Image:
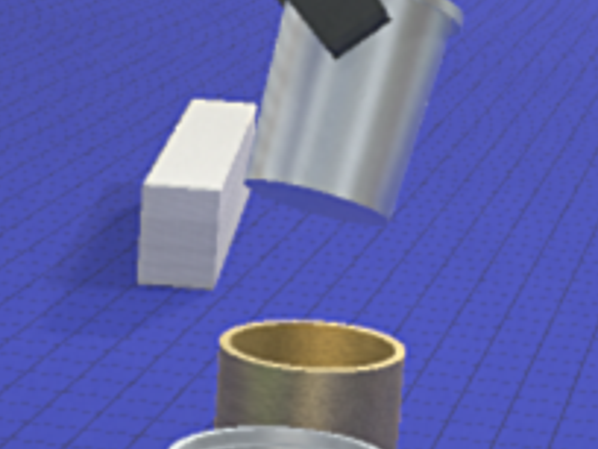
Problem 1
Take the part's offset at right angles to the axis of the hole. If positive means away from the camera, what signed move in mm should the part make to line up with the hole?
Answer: +3 mm
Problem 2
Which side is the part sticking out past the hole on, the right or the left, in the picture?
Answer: left
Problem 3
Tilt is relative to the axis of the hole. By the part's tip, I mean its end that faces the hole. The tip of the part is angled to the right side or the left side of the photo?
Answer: It is angled to the left side.
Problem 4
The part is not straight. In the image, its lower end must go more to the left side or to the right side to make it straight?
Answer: right
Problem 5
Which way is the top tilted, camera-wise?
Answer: Away from the camera.
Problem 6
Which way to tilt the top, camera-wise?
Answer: Toward the camera.
